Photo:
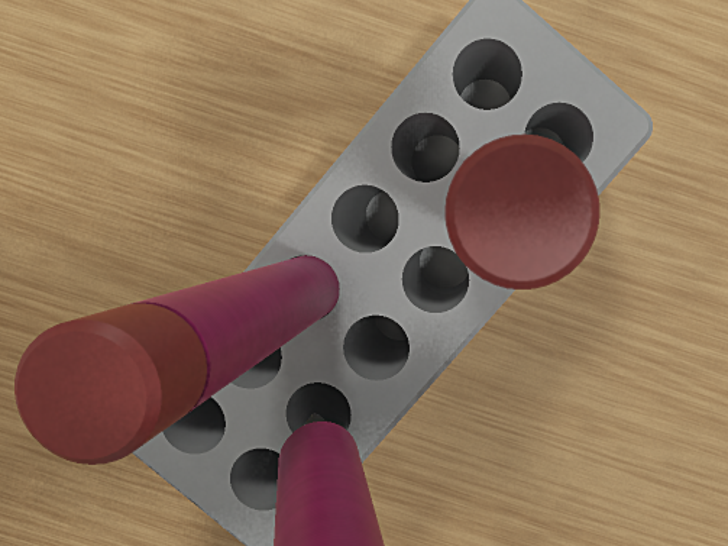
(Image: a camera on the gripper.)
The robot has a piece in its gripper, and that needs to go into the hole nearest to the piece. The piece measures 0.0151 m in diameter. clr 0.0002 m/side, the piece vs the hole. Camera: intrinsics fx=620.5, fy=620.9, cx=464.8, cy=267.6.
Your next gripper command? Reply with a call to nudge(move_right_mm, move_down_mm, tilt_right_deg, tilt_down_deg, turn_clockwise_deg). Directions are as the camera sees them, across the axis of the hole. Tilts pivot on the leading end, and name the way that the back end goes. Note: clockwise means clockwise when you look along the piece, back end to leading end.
nudge(0.8, -0.3, -16, 1, 0)
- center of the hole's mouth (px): [318, 414]
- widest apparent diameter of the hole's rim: 66 px
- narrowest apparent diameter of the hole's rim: 63 px
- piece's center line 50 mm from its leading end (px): [324, 513]
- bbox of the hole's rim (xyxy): [285, 382, 351, 446]
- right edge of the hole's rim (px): [351, 414]
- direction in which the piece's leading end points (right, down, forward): [-0.27, -0.08, 0.96]
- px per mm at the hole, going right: 4.2
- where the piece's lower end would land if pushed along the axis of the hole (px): [315, 415]
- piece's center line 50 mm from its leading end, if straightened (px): [231, 523]
